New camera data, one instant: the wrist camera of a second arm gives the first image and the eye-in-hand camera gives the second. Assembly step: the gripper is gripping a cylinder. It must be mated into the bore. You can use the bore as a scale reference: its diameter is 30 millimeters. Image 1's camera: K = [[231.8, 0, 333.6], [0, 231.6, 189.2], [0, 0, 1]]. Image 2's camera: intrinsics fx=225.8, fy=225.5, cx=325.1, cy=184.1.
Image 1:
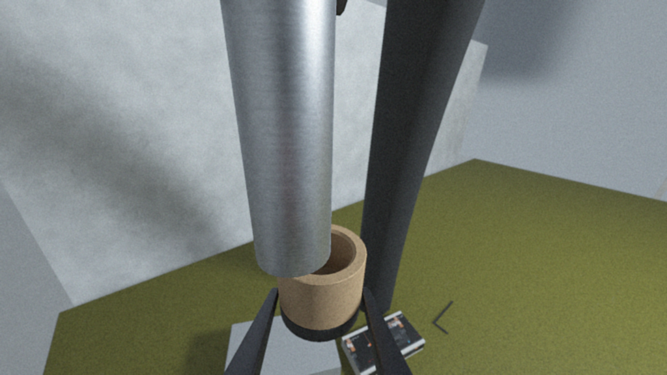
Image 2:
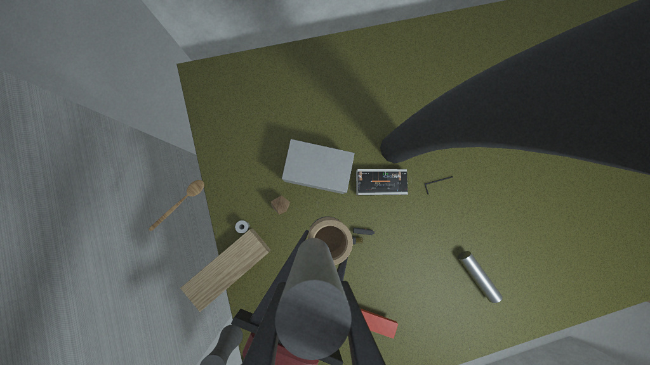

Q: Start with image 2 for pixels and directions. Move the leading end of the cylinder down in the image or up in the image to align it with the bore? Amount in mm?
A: Up, 8 mm
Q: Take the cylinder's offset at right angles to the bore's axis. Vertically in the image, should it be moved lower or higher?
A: Higher
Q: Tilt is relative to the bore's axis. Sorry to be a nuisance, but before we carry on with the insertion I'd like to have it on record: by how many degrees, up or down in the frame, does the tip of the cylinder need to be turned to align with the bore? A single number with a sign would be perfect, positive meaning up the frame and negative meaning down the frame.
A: +2°
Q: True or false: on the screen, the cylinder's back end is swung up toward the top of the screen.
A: True
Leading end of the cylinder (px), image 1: (294, 250)
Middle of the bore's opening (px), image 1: (321, 248)
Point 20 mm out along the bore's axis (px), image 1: (322, 211)
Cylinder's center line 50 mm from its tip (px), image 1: (286, 118)
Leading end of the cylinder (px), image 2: (313, 254)
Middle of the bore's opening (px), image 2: (330, 242)
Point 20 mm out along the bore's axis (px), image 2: (331, 247)
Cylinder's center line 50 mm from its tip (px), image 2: (313, 271)
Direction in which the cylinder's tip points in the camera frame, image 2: [-0.05, 0.09, 0.99]
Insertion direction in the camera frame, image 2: [-0.05, 0.06, 1.00]
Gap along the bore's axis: 10 mm
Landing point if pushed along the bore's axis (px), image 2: (313, 251)
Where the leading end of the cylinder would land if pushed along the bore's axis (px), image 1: (295, 269)
